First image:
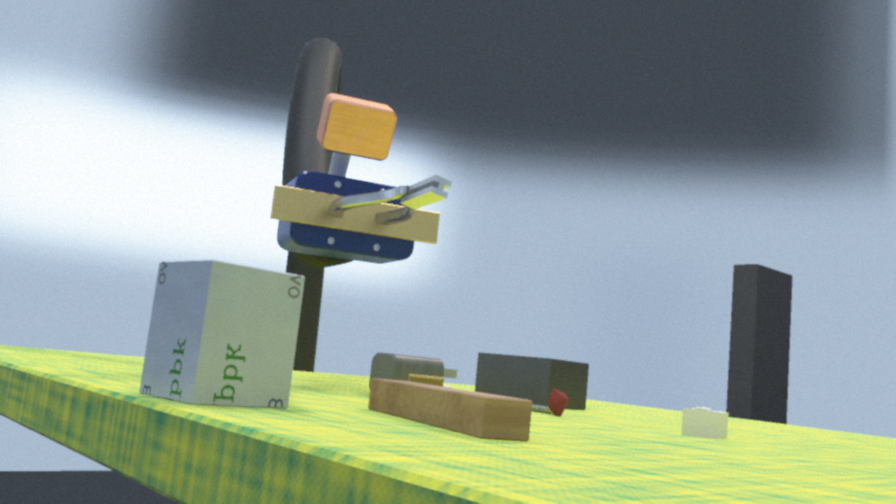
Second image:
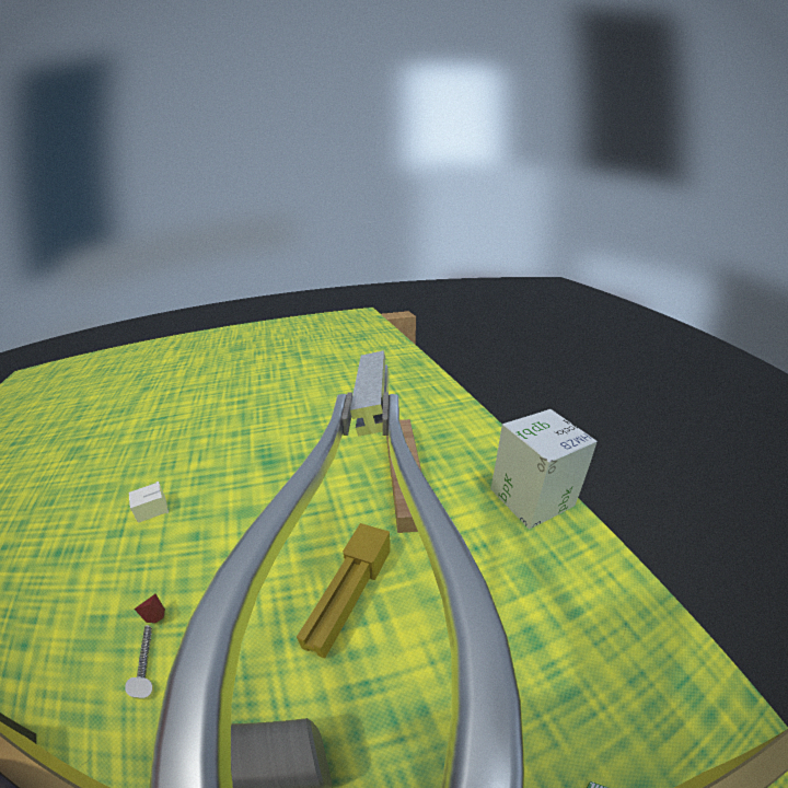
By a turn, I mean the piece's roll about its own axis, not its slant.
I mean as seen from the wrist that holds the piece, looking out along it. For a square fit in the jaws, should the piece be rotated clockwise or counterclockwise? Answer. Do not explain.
clockwise
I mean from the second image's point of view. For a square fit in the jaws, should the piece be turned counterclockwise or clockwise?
clockwise
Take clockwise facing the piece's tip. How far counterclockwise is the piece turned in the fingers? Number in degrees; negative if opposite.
-12.6
